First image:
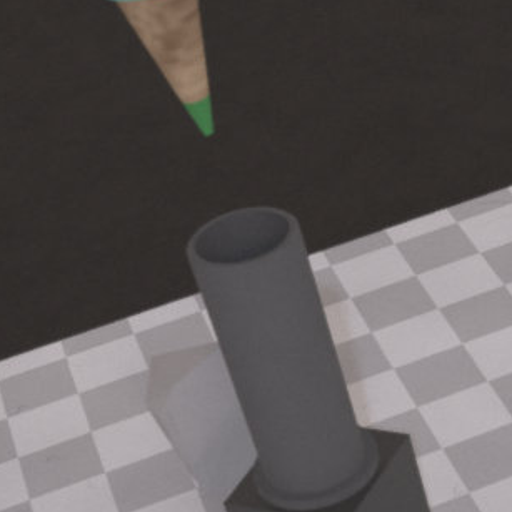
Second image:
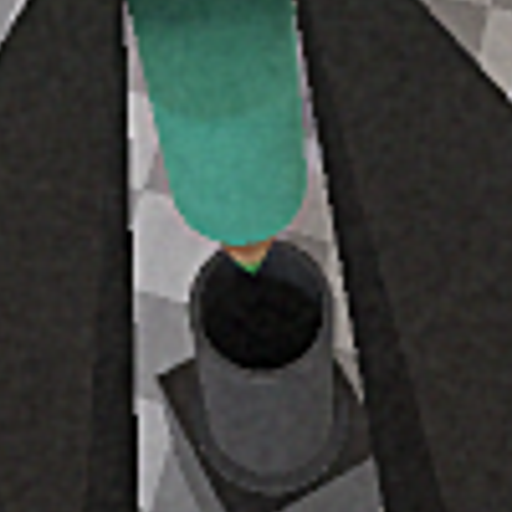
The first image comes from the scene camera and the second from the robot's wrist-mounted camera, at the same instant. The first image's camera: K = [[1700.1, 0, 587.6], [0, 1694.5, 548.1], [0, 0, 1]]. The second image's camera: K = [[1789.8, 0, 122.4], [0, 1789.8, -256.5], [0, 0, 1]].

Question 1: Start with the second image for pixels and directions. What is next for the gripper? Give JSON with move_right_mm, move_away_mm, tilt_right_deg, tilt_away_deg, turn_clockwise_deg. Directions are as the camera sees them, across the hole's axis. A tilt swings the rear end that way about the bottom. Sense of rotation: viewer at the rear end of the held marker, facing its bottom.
{"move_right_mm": 0.6, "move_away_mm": 1.3, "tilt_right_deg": 1, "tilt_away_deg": -2, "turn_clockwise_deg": 0}
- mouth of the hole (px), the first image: (242, 236)
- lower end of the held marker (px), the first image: (208, 132)
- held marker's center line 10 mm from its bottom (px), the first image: (184, 68)
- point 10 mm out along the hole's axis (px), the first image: (223, 178)
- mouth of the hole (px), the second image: (261, 307)
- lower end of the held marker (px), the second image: (252, 266)
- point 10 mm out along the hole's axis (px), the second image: (258, 279)
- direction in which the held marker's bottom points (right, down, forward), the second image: [0.12, 0.60, 0.79]
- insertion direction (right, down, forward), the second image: [0.09, 0.57, 0.82]
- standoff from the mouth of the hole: 18.2 mm
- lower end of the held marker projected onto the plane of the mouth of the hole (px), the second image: (256, 318)
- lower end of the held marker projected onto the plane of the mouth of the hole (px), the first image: (243, 240)
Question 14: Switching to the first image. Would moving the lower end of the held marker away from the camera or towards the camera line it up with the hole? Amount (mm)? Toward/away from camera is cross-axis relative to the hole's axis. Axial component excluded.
1.4 mm away
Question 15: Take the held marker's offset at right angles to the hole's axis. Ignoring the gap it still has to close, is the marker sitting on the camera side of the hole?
Yes
